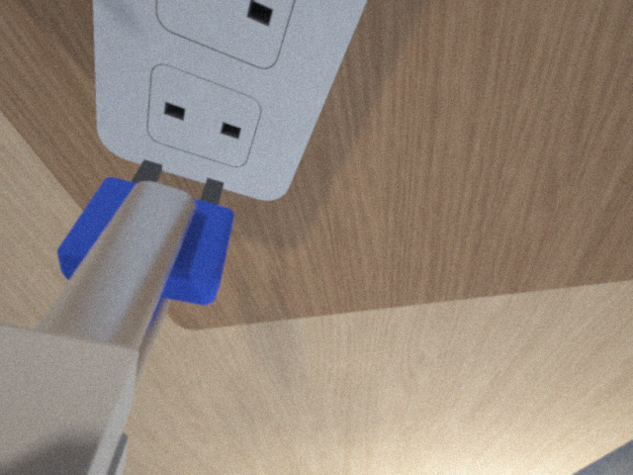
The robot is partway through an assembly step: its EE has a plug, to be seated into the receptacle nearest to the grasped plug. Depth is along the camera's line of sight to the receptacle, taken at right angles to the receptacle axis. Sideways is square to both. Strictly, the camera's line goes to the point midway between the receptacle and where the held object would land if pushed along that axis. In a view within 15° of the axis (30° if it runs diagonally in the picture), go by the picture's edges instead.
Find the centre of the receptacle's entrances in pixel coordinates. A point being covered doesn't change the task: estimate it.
(203, 121)

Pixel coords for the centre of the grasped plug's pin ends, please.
(185, 174)

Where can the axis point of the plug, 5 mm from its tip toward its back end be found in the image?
(181, 182)

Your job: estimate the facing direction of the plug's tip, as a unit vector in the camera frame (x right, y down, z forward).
[-0.03, -0.71, 0.70]

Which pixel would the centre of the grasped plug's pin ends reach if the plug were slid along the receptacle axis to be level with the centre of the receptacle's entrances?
(199, 144)

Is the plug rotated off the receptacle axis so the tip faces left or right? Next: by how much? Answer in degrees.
left, 1.7°

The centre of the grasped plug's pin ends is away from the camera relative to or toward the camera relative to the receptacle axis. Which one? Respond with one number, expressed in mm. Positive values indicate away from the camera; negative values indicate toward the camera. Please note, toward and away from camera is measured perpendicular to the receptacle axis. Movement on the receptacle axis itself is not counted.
10.5

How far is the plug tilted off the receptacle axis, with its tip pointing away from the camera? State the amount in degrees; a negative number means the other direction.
-1.5

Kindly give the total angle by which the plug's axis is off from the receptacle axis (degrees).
2.3°
